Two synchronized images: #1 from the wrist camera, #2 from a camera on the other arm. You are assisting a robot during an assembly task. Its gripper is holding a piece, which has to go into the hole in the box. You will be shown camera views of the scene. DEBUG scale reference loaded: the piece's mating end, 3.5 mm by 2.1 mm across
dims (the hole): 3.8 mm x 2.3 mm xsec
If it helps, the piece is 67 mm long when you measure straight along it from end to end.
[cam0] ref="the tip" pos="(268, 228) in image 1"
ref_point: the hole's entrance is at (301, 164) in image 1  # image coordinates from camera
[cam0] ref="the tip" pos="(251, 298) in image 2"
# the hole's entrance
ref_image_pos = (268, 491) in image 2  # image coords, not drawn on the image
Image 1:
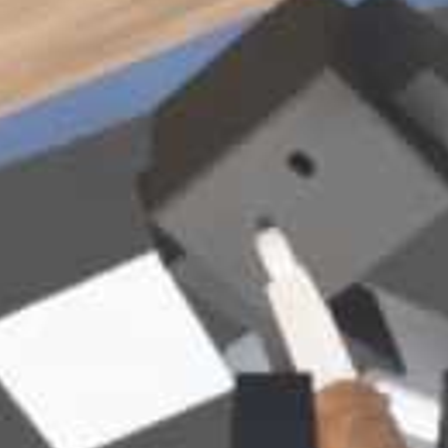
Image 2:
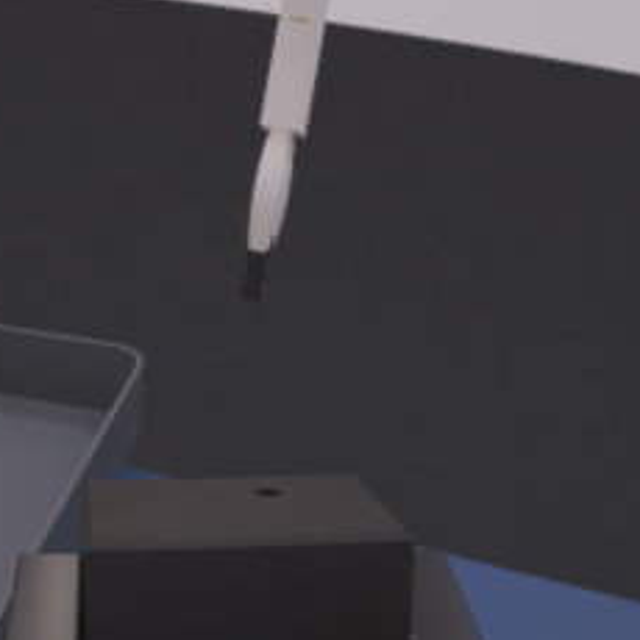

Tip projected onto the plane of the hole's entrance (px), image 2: (250, 479)
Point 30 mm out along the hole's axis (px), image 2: (269, 181)

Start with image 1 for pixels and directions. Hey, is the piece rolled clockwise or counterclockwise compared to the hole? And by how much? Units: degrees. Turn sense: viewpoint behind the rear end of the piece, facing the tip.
Can't tell exactly from this view: somewhere between 34° clockwise and 4° clockwise. I'd look again from closer, or from another side.
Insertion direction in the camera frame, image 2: [0.01, 1.00, 0.04]

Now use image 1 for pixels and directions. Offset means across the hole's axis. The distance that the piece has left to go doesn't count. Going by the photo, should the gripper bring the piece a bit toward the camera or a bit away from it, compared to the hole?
A bit away from the camera, 3.4 mm.

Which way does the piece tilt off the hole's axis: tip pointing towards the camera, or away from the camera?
Away

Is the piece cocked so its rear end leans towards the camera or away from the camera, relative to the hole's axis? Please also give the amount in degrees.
8° towards

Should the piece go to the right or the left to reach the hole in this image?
The right
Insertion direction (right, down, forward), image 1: [-0.02, -0.41, 0.91]

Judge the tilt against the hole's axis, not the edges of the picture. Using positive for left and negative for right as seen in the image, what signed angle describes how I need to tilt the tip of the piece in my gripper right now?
-8°

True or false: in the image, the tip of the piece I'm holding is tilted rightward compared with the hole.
False
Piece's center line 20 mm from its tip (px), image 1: (303, 314)
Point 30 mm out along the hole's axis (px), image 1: (315, 317)
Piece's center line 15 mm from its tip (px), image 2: (279, 149)
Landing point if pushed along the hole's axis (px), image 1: (263, 141)

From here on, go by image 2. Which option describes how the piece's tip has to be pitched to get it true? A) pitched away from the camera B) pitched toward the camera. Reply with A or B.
A

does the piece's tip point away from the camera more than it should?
no
